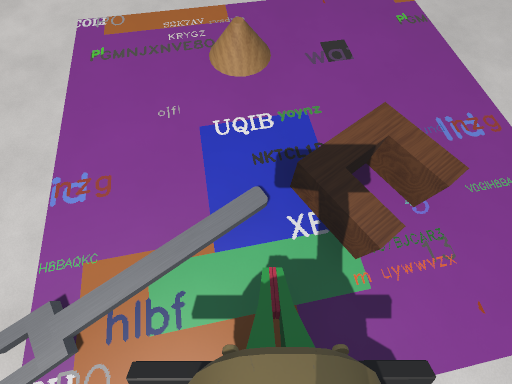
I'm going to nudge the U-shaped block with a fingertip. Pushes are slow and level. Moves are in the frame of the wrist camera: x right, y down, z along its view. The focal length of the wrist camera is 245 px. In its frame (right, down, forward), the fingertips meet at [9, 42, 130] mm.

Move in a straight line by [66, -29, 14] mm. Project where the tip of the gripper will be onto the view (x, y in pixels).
[383, 213]

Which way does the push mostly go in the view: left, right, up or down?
right

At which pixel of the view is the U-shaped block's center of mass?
[364, 172]

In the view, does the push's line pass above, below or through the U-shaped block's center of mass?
Below it

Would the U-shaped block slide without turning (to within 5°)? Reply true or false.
false

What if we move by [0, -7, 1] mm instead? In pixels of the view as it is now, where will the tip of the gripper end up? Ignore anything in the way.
[271, 257]

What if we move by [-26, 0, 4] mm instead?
[224, 268]
